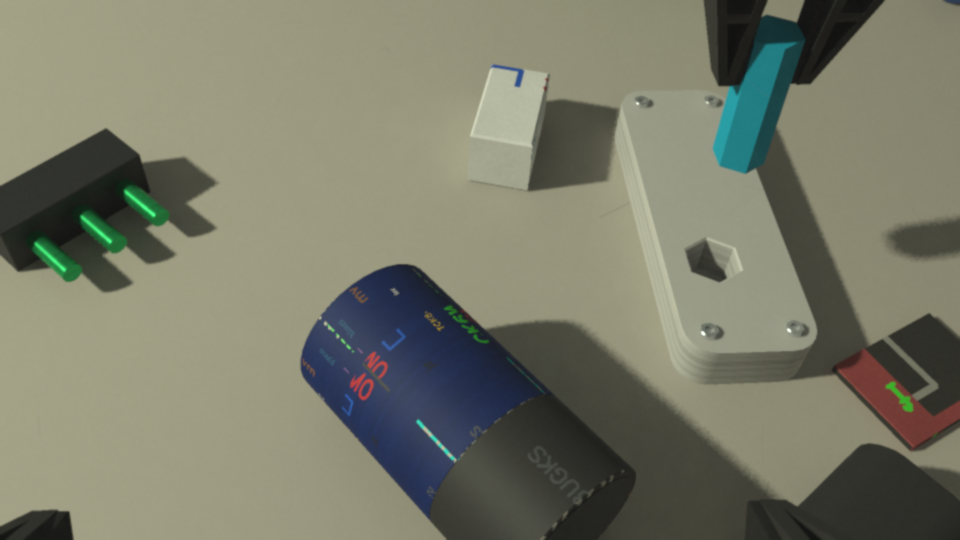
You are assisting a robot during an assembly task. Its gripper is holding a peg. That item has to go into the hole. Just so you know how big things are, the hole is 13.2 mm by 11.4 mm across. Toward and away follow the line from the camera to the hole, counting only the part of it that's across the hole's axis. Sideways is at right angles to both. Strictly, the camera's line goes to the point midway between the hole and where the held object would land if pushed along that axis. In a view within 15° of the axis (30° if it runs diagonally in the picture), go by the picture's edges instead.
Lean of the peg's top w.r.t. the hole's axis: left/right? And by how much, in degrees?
left, 2 degrees
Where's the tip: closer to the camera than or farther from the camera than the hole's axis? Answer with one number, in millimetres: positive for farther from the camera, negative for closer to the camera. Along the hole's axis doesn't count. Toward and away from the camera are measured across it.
6.4
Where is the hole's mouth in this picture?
(713, 259)
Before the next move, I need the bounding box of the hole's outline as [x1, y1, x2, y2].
[687, 239, 740, 280]
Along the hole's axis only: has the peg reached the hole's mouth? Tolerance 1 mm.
no
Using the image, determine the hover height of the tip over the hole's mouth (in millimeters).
26.1 mm
